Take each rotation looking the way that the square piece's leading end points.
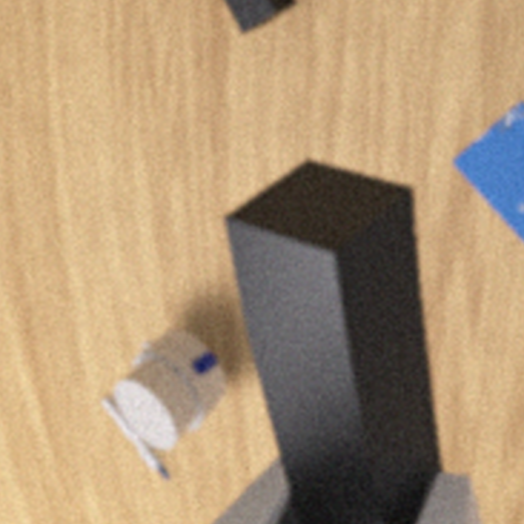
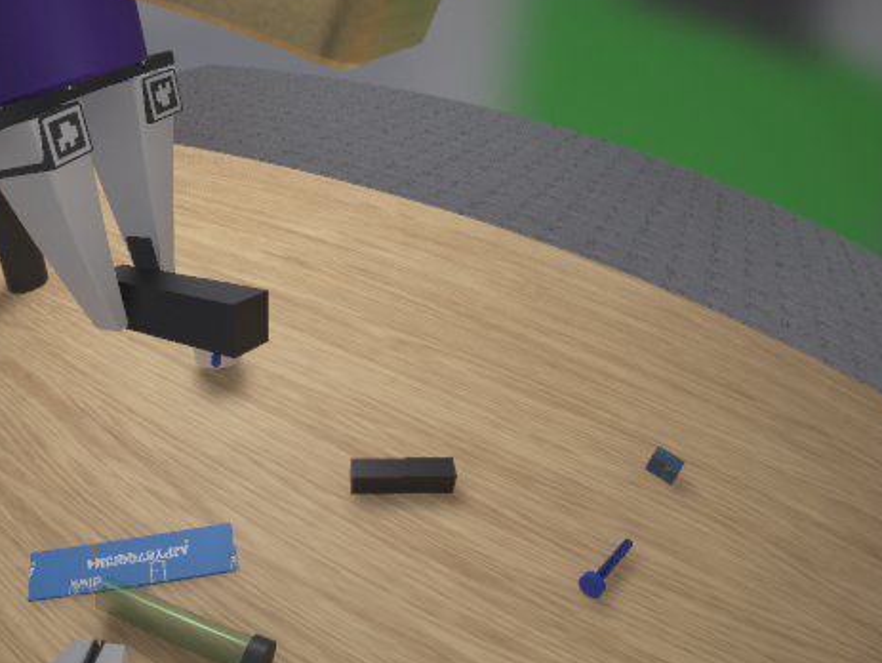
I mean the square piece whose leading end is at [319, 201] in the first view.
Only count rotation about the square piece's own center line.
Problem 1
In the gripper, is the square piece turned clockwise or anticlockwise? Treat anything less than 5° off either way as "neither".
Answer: anticlockwise

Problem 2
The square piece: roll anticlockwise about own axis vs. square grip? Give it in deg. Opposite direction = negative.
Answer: 14
